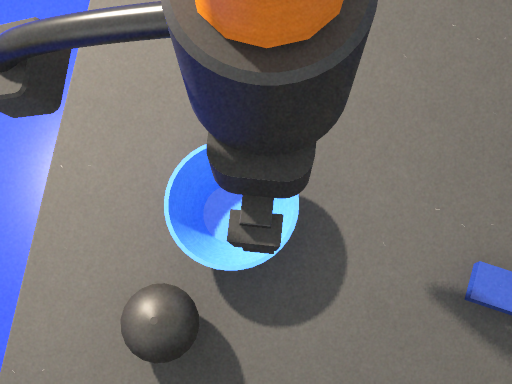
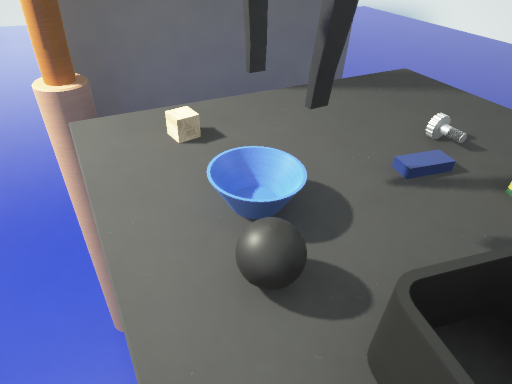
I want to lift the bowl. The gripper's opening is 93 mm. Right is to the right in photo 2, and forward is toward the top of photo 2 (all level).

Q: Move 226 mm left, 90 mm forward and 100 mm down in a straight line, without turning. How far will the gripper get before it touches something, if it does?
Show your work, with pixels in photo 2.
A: Path of the gripper's tip: (282, 86) to (100, 129)
Height above the table: 127 mm to 27 mm
Nothing is in the way.
Answer: All the way
